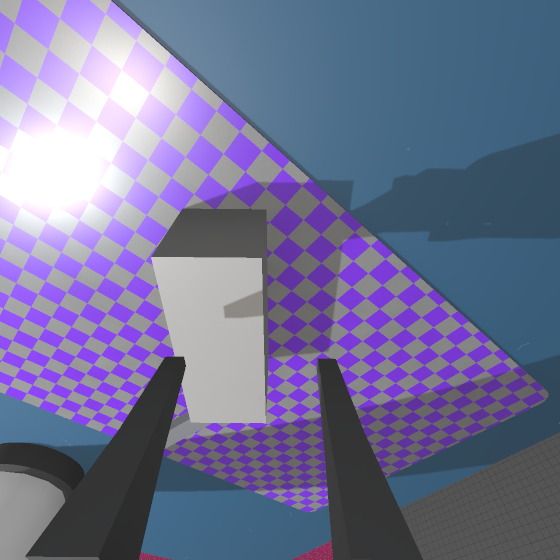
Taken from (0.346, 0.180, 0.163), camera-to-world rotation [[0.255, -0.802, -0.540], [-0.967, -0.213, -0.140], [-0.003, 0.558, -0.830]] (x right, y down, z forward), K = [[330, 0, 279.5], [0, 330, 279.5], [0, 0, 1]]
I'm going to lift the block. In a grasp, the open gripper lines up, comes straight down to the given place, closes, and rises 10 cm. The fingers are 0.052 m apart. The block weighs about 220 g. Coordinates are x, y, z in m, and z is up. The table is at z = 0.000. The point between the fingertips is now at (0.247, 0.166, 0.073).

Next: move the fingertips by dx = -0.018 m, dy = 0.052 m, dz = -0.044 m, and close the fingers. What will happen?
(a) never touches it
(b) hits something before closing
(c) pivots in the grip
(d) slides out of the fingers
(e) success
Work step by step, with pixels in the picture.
Open fingertips: (98, 300) and (200, 302)
Their height above the table: 0.030 m
Way in: a finger hits the block at (203, 325).
Answer: b
